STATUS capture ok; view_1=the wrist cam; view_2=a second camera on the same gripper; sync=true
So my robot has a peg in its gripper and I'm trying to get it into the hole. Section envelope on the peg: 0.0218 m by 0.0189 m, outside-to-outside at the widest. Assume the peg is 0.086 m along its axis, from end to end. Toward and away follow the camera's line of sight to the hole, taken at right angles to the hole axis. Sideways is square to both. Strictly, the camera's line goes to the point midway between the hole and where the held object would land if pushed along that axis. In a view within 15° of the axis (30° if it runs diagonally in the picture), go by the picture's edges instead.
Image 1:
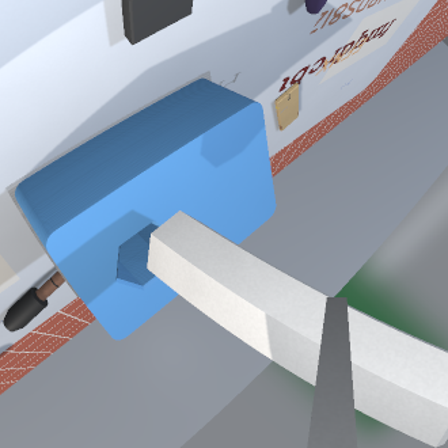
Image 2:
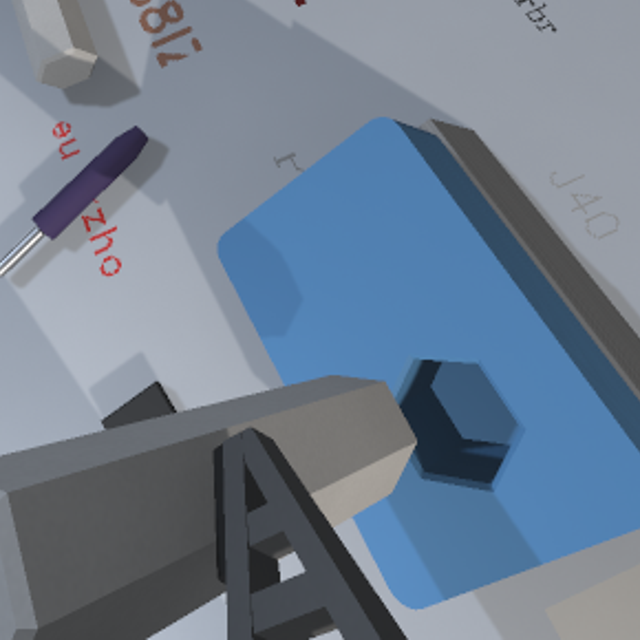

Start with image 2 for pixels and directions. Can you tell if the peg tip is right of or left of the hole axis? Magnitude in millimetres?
12.6 mm left
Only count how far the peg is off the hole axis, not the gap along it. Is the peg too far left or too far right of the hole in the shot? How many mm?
Left, 12.6 mm
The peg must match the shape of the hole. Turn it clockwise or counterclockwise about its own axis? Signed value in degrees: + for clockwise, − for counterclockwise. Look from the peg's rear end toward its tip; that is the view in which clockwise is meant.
-1
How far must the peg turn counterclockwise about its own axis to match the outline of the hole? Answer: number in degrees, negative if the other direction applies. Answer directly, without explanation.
1
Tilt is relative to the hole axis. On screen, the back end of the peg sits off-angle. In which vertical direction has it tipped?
Up
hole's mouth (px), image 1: (148, 257)
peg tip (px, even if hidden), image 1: (172, 242)
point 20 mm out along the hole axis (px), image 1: (186, 293)
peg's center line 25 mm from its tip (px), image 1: (235, 286)
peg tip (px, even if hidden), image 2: (363, 430)
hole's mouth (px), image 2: (449, 419)
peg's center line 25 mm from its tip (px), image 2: (294, 457)
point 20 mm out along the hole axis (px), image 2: (415, 446)
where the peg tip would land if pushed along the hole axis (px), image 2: (385, 416)
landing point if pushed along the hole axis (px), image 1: (150, 223)
